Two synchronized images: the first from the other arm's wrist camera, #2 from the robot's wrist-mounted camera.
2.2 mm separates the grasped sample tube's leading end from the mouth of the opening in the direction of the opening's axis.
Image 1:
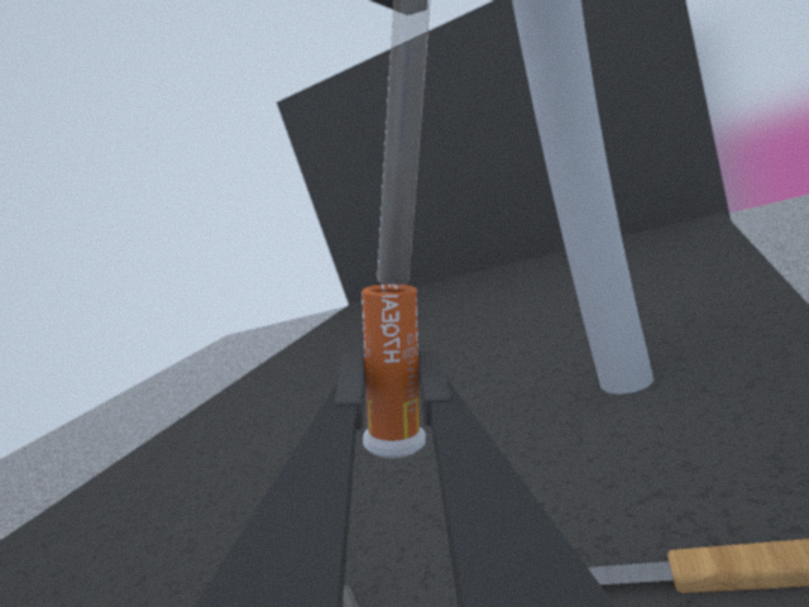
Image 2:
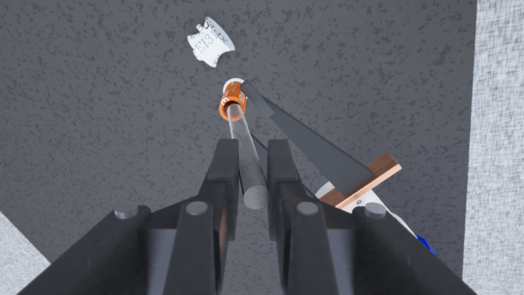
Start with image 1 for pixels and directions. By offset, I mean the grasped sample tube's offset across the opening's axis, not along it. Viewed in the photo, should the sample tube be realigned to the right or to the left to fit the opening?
Left
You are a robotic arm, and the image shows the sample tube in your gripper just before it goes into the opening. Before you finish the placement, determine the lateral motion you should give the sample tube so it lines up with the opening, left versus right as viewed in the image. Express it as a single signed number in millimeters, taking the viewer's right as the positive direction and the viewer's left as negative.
-1.1 mm
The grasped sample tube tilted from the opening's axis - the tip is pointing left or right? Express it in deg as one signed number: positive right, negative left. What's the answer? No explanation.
-6
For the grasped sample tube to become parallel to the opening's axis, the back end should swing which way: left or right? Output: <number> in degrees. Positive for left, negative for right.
+6
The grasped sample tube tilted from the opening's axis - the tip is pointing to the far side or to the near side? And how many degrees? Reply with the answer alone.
6° to the far side
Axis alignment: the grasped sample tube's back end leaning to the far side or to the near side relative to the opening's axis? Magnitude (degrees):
6° to the near side
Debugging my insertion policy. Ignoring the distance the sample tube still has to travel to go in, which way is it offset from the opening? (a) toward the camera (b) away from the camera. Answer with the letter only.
a
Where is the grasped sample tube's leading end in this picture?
(393, 281)
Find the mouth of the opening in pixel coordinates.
(389, 289)
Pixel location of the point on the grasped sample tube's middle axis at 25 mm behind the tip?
(399, 189)
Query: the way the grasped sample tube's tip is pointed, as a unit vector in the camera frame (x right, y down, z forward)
[-0.07, 0.95, 0.29]
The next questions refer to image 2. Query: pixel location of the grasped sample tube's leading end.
(234, 110)
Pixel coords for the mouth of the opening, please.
(232, 109)
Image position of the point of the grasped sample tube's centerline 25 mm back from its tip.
(238, 125)
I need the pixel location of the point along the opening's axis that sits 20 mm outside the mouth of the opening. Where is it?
(229, 120)
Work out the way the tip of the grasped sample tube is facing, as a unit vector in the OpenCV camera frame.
[-0.17, -0.41, 0.90]
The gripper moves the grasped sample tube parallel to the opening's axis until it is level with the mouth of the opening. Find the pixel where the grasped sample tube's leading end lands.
(234, 109)
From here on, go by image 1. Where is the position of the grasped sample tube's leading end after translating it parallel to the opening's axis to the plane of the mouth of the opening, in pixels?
(393, 289)
